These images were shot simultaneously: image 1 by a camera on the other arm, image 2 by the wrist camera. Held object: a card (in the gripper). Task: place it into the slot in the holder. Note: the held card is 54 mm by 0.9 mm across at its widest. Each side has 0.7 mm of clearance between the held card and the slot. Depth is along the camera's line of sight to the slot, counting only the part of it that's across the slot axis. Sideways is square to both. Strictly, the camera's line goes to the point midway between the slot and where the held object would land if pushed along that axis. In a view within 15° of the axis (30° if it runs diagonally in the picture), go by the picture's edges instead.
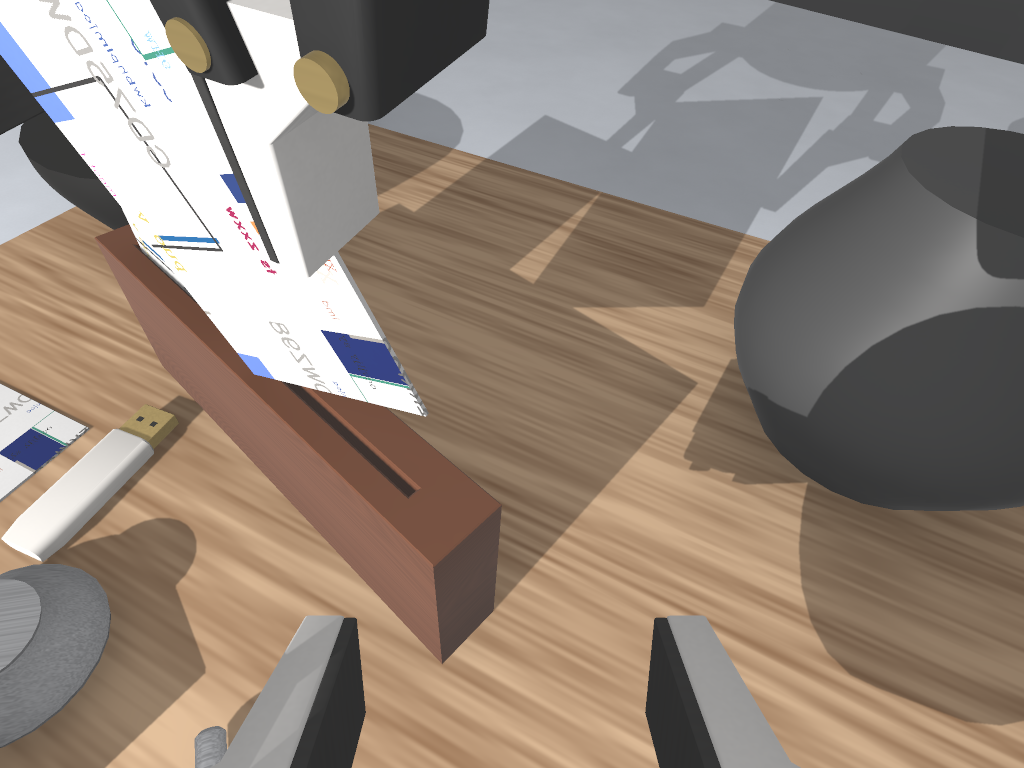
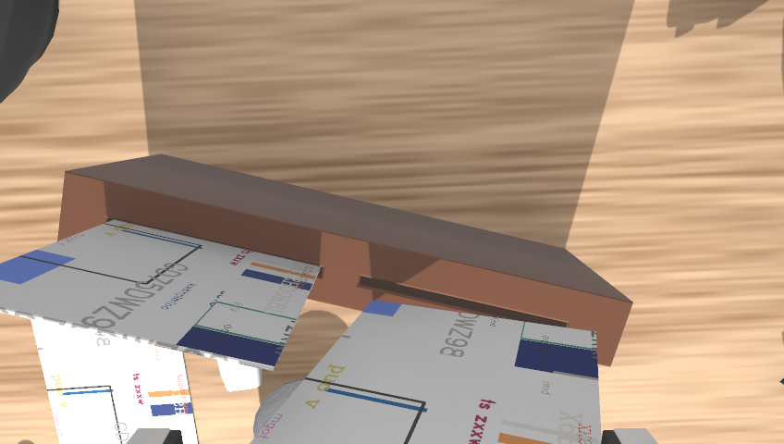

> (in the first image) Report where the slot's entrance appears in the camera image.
(331, 417)
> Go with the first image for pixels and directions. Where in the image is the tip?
(332, 392)
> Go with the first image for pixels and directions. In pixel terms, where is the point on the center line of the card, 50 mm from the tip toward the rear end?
(182, 176)
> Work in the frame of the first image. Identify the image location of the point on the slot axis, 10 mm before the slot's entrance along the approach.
(323, 387)
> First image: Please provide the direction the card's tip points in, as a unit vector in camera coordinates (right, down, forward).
[0.29, 0.71, 0.64]
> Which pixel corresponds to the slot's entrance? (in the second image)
(464, 304)
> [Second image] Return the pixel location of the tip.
(476, 316)
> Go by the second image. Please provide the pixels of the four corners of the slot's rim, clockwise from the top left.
(360, 276), (567, 323), (564, 331), (358, 285)
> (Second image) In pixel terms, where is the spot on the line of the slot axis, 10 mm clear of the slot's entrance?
(469, 319)
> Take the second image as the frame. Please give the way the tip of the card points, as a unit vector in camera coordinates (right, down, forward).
[0.33, -0.29, 0.90]
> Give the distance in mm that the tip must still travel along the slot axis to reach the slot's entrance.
9 mm
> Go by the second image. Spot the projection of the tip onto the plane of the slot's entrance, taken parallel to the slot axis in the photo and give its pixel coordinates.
(471, 302)
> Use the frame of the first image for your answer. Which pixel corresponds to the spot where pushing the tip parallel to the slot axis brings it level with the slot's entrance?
(338, 419)
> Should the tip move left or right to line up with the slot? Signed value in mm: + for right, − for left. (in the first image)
-2
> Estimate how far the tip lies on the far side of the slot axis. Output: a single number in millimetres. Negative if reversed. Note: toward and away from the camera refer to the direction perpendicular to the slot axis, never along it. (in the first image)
-1
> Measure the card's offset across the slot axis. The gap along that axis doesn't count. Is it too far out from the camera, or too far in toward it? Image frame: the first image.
Too far in toward the camera, 1 mm.
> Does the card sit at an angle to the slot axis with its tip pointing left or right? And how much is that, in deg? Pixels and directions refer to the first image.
right, 17 degrees
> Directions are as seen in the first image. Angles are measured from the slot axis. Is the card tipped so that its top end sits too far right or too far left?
left
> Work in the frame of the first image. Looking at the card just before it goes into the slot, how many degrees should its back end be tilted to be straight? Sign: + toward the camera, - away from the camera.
+12°
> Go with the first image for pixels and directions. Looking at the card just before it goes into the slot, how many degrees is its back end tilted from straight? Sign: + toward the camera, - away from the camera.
-12°
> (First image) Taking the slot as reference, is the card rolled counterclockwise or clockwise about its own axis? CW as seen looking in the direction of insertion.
counterclockwise
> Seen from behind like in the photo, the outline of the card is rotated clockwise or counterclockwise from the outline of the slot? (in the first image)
counterclockwise
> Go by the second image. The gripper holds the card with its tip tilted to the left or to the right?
The tip is tilted to the right.
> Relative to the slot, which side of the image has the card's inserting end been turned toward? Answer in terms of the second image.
Right
